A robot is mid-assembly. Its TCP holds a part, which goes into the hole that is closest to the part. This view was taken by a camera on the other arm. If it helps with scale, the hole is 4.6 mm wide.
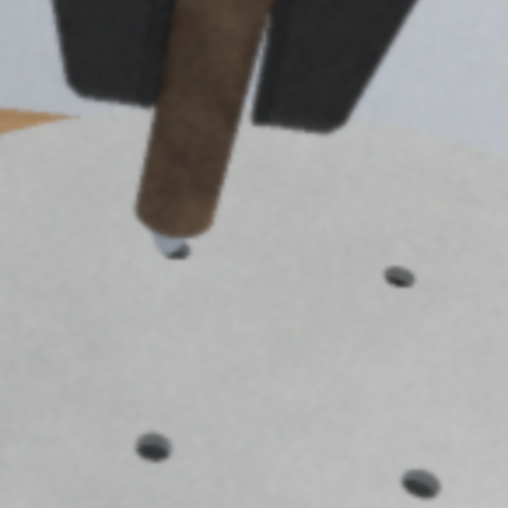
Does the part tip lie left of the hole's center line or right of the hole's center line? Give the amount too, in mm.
2.1 mm left

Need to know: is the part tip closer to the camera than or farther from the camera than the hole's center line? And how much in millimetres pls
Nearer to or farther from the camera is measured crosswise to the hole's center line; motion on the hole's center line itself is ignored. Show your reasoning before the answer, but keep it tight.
Tip at (165, 248), hole at (153, 447)
Gap along the axis ≈ 24.0 mm
Pushed straight in, it lands at (143, 399)
Its miss has a component of 45.9 px farther from the camera
Scale that way ≈ 5.94 px/mm
Offset = 45.9 / 5.94 = 7.7 mm
Answer: 7.7 mm farther

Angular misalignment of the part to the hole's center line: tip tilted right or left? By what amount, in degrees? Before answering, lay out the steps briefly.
Tip at (165, 248)
20 mm back along its center line: (203, 86)
If it were straight, that would be at (190, 84)
The difference has a component of 14.0 px right
At about 10.44 px/mm, that's 14.0 / 10.44 = 1.3 mm
Its back end leans asin(1.3 / 20) = 4° that way, so its tip points left
Answer: 4° left
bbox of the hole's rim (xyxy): [134, 432, 172, 461]
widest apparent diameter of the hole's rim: 38 px
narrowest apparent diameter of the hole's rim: 28 px
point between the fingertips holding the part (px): (203, 111)
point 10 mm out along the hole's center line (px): (163, 389)
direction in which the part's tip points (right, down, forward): [-0.09, 0.66, 0.74]
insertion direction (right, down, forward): [-0.03, 0.67, 0.74]
